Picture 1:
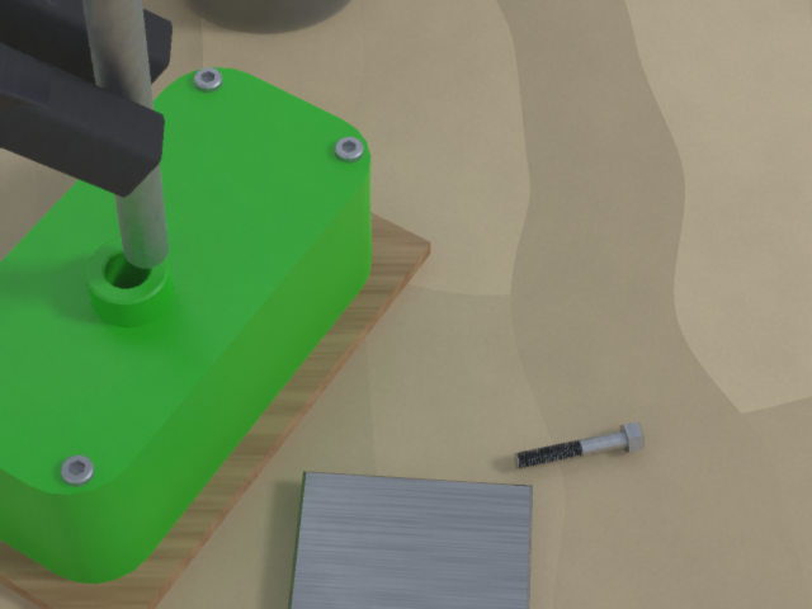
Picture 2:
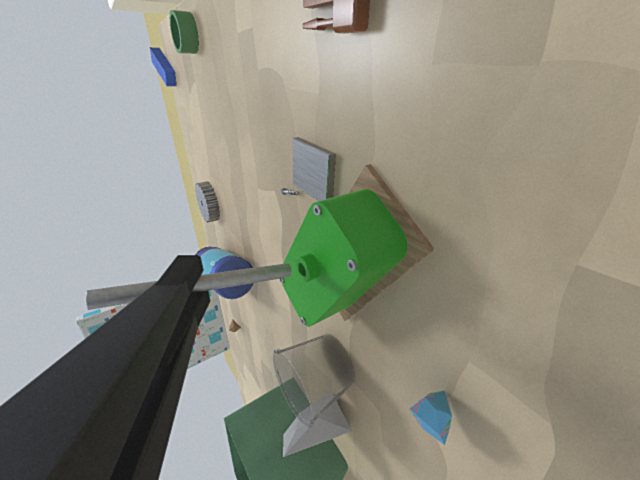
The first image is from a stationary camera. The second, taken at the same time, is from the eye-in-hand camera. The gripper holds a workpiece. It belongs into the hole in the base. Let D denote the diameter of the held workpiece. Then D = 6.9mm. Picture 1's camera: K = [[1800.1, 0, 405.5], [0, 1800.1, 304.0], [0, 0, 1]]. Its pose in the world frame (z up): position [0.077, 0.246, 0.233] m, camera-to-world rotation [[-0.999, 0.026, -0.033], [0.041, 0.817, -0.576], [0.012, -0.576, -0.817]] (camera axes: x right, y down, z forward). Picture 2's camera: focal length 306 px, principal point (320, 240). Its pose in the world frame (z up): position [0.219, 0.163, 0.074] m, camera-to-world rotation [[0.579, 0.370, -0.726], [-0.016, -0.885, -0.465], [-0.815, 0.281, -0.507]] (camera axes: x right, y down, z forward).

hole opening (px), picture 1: (127, 268)
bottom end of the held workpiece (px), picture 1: (146, 247)
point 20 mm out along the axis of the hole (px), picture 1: (111, 186)
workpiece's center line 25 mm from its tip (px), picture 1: (135, 170)
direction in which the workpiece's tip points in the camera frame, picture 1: [-0.07, 0.40, 0.91]
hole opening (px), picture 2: (301, 269)
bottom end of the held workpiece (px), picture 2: (288, 270)
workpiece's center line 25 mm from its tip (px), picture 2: (238, 277)
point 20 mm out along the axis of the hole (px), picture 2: (264, 284)
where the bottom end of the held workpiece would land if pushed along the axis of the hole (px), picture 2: (297, 266)
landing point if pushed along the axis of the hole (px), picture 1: (149, 269)

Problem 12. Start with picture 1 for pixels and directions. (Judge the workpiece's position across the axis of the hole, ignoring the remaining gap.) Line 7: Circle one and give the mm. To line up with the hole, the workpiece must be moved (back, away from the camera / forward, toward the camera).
Back, away from the camera, 0.9 mm

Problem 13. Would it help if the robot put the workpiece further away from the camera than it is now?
Yes

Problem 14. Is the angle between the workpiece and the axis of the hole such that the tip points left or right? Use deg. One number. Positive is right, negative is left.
-1

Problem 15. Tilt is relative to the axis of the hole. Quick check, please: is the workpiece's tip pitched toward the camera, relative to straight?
No

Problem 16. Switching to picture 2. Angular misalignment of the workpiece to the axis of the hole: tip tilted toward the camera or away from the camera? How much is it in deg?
5 deg away
